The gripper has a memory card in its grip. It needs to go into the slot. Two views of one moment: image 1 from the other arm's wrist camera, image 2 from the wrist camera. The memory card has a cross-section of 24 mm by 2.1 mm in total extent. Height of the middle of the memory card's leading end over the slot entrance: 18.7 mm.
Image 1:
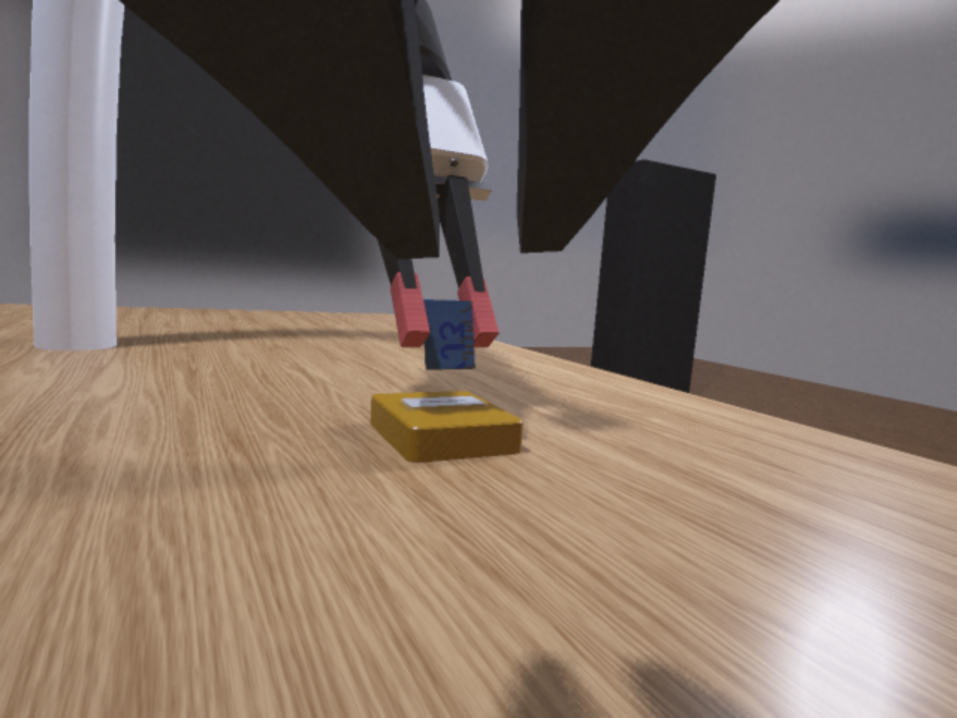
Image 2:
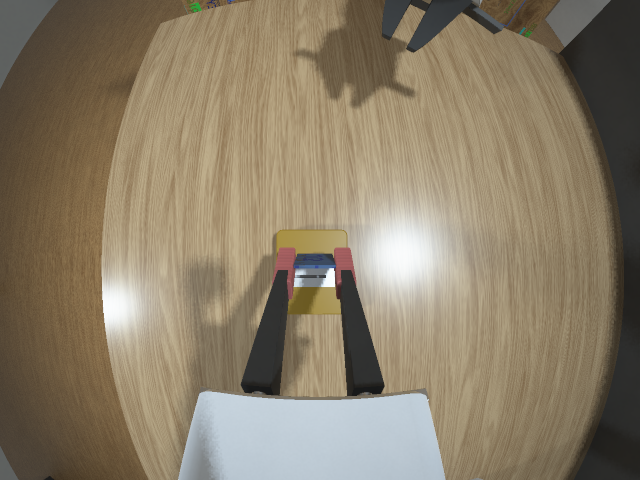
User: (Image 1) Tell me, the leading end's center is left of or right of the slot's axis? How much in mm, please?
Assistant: 2.5 mm right

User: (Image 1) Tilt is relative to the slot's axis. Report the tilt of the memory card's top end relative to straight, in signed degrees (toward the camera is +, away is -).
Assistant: -13.1°

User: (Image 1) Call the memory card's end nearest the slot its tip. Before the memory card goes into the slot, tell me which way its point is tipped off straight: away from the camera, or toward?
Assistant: Toward

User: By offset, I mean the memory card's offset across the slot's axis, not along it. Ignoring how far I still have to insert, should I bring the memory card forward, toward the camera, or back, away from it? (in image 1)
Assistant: I should bring it back.

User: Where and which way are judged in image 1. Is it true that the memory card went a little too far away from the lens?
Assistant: No

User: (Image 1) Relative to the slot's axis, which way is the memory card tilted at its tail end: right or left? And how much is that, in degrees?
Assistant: 6.1° left

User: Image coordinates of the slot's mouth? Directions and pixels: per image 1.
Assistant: (443, 401)

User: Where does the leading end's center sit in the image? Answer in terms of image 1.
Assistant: (450, 369)

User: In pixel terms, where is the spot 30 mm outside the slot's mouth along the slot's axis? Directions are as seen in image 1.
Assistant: (447, 340)

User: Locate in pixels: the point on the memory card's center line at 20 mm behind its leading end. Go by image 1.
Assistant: (448, 326)

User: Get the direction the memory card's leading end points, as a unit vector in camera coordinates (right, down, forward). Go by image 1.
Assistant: [0.05, 1.00, -0.07]

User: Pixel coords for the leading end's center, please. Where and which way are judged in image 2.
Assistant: (314, 255)

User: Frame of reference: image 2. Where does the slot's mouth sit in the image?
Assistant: (309, 276)

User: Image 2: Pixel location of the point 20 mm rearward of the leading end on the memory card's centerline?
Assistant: (314, 261)

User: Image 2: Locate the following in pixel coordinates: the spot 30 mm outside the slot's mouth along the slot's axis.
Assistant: (308, 278)

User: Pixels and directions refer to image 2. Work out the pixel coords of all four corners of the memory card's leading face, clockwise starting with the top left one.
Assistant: (297, 253), (332, 253), (332, 256), (297, 256)

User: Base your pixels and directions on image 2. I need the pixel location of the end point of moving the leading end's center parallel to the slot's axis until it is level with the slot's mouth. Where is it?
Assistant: (315, 256)

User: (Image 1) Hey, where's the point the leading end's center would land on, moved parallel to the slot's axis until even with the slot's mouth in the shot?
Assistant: (448, 409)

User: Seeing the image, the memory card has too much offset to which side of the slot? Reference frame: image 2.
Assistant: The right

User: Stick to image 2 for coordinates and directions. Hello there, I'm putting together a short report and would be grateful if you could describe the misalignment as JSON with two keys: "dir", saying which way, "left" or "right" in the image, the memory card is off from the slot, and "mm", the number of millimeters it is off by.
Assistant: {"dir": "right", "mm": 3.9}
